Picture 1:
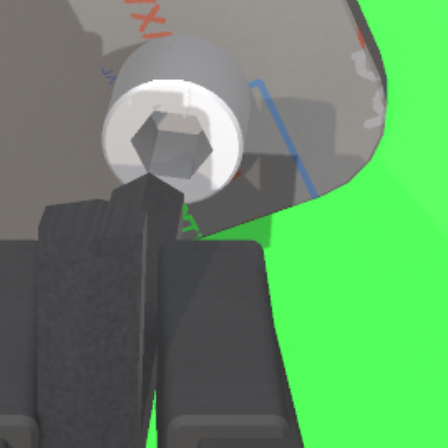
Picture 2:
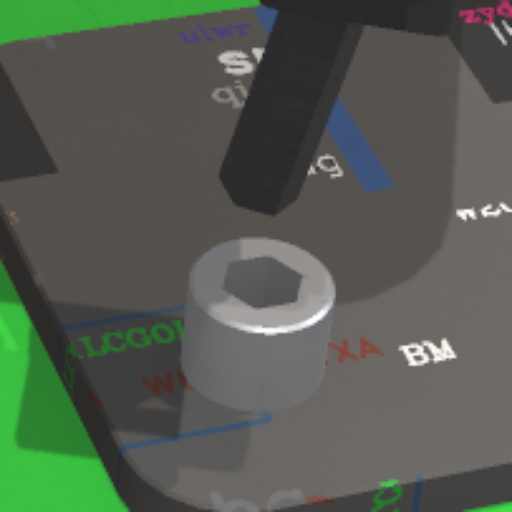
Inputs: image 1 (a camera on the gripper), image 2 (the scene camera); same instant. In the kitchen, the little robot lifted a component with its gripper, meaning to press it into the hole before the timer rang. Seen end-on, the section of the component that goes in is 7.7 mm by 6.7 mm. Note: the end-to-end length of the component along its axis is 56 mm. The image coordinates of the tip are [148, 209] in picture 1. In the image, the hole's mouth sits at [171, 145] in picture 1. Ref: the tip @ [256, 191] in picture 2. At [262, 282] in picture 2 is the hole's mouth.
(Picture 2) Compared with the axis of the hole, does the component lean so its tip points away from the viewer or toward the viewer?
away

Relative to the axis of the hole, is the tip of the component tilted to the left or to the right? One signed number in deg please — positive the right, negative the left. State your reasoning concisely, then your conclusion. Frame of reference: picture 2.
Tip at [256, 191]
20 mm back along its center line: [317, 28]
If it were straight, that would be at [277, 14]
The difference has a component of 42.0 px to the right
At about 11.27 px/mm, that's 42.0 / 11.27 = 3.7 mm
Its back end leans asin(3.7 / 20) = 11° that way, so its tip points to the left
So: -11

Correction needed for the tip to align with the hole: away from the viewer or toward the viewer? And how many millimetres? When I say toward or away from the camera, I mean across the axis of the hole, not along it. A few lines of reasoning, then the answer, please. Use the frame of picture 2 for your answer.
Picture 2: tip at [256, 191], hole at [262, 282]
Picture 1: tip at [148, 209], hole at [171, 145]
Let g be the gap along the axis, d the offset away from picture 2's camera, and s the offset to the right in picture 2
s ≈ -1.6 mm
In picture 2 it looks 8.3 mm out along the axis: 0.77 g + 0.64 d = 8.3
In picture 1 it looks -0.9 mm across the axis (right is positive): -0.98 d - 0.19 s = -0.9
Solving: g = 9.8 mm, d = 1.2 mm
So: toward, 1.2 mm
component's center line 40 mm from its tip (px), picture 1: [106, 392]
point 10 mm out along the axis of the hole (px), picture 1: [160, 196]
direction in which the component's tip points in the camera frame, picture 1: [0.10, -0.40, 0.91]
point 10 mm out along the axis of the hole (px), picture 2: [272, 199]
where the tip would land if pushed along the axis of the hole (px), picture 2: [247, 272]
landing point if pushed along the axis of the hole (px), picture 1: [159, 158]
